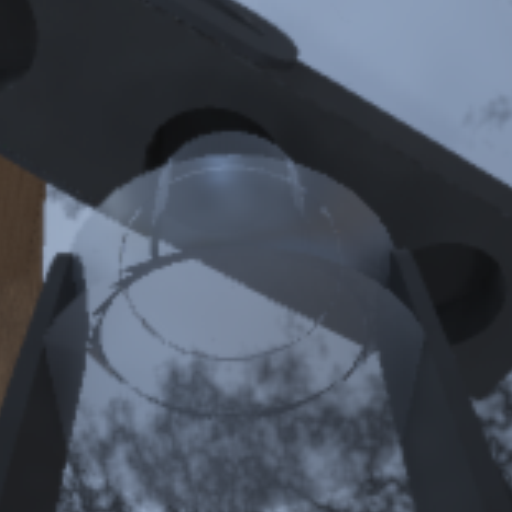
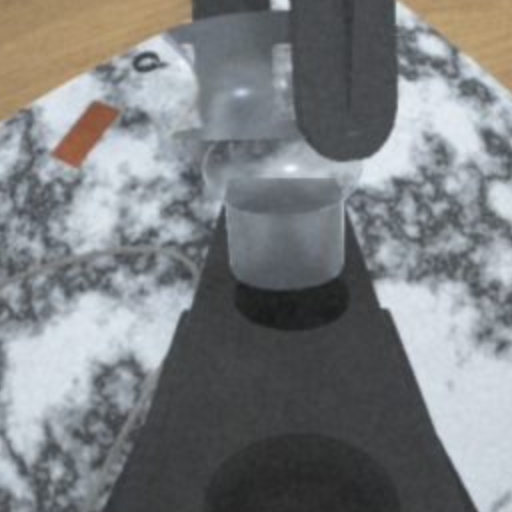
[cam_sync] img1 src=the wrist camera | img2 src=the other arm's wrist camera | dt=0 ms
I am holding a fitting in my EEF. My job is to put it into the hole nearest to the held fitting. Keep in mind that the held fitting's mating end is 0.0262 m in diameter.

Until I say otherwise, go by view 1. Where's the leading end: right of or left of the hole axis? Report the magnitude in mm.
right, 4 mm
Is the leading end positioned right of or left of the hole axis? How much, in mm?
right, 4 mm
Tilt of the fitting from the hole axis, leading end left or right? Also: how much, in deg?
left, 9°
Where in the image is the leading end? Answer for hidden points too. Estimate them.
(229,191)
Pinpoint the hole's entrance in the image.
(213,173)
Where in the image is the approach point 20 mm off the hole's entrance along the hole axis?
(194,227)
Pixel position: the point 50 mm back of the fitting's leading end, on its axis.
(234,387)
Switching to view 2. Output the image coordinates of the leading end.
(287,267)
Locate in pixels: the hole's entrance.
(292,294)
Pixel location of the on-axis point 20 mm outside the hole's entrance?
(292,215)
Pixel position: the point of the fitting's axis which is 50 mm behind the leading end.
(277,45)
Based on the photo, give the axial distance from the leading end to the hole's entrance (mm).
5 mm
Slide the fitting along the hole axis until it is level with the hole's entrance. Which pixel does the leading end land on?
(287,285)
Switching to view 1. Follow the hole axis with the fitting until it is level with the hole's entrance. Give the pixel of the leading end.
(232,178)
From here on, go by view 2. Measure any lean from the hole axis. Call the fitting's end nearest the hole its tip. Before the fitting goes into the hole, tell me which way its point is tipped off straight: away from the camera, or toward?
Toward
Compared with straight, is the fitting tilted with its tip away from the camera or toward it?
It's tilted with its tip toward the camera.
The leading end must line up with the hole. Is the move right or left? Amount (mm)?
right, 1 mm
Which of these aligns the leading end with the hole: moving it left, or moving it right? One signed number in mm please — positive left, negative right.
-1
